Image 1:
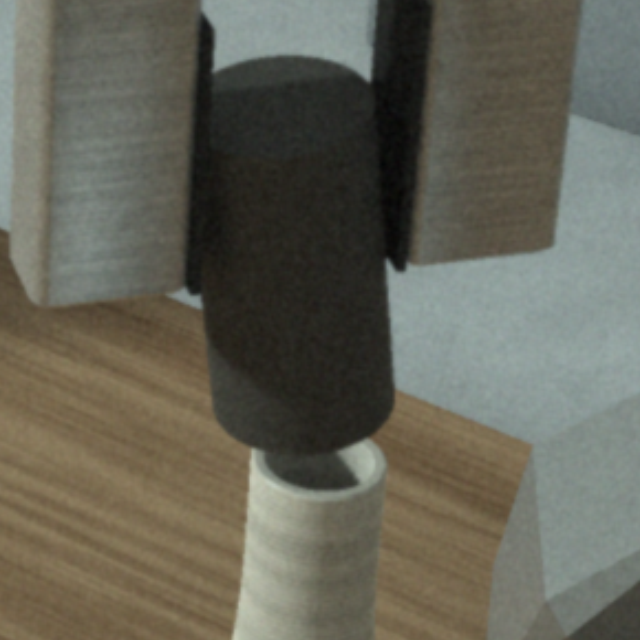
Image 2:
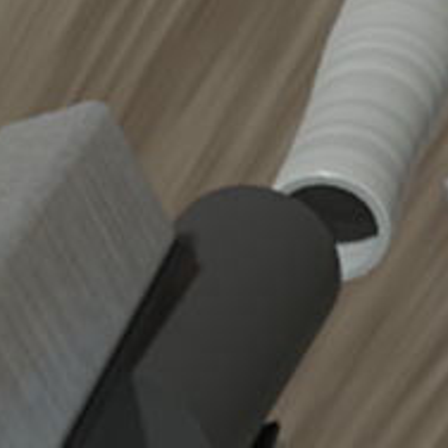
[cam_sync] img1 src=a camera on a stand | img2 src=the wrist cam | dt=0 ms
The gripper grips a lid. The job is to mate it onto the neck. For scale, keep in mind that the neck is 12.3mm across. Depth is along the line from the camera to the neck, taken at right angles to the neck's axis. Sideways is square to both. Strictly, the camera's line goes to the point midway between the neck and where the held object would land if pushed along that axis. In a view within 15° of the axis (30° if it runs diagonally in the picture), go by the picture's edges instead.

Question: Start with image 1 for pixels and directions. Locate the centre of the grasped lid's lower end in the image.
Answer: [303, 402]

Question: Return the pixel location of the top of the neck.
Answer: [319, 459]

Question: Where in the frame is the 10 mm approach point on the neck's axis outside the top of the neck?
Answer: [326, 368]

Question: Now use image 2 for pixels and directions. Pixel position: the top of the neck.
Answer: [325, 229]

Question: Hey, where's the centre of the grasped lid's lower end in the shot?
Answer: [254, 265]

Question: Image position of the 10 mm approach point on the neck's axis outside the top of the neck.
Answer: [300, 291]

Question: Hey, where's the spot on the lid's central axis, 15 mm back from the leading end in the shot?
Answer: [192, 350]

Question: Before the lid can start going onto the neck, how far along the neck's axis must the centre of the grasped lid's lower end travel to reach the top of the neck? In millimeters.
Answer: 9 mm

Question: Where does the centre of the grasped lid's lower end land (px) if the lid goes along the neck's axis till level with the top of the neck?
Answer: [279, 210]

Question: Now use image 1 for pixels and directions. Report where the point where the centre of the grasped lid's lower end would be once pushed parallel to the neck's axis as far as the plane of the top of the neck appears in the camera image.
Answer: [297, 483]

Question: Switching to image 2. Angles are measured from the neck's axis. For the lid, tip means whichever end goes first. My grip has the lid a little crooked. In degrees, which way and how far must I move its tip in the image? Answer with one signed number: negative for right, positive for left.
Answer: 6°

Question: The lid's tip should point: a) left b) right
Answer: a

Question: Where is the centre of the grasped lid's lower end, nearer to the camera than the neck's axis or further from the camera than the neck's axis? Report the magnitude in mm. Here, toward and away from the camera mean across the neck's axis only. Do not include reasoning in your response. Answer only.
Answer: 0 mm

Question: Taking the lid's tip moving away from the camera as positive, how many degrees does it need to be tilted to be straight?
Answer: -5°

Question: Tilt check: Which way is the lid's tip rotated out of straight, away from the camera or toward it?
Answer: The tip is rotated 5° away from the camera.
